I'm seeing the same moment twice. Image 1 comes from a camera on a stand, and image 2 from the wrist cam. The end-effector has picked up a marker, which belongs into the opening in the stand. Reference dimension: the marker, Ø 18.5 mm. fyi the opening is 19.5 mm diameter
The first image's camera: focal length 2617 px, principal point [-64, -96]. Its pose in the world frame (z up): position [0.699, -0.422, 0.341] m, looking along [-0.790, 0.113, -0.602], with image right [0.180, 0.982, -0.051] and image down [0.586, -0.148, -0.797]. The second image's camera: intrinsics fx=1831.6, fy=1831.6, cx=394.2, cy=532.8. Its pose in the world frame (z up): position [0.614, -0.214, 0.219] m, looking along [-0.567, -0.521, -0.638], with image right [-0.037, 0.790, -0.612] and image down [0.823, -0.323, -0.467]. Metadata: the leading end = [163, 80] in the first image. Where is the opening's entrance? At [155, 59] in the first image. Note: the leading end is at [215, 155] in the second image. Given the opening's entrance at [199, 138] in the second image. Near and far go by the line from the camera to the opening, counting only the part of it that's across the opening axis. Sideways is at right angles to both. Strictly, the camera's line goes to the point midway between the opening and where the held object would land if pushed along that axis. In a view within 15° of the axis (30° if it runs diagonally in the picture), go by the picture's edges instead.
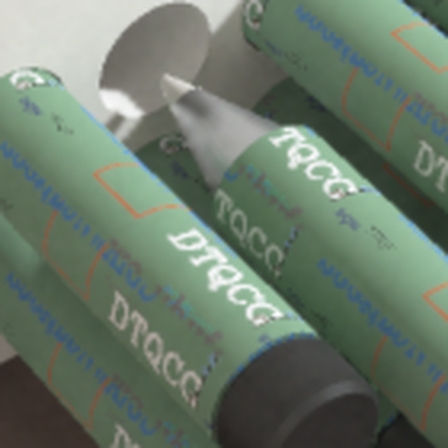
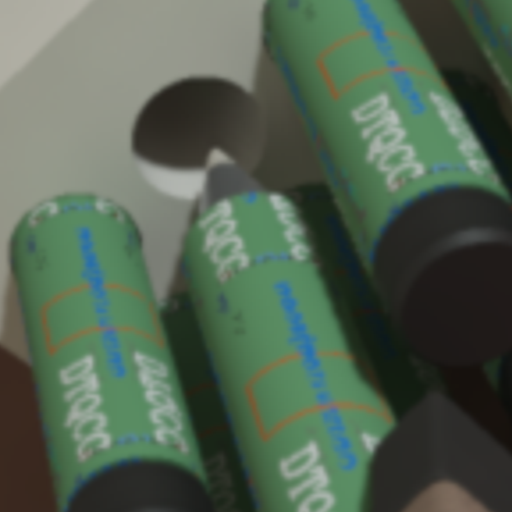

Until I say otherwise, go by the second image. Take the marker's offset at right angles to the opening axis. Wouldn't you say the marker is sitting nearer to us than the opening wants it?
No
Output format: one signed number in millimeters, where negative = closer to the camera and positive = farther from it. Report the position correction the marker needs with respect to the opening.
-2
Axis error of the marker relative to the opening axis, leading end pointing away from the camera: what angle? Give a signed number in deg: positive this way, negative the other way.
-1.3
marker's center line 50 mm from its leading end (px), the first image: [384, 294]
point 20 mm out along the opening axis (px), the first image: [239, 137]
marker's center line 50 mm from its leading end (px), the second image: [291, 367]
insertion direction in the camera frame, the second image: [-0.25, -0.65, 0.72]
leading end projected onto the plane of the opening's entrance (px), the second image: [213, 149]
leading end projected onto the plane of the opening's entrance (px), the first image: [156, 73]
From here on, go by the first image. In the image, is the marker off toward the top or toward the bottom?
Bottom
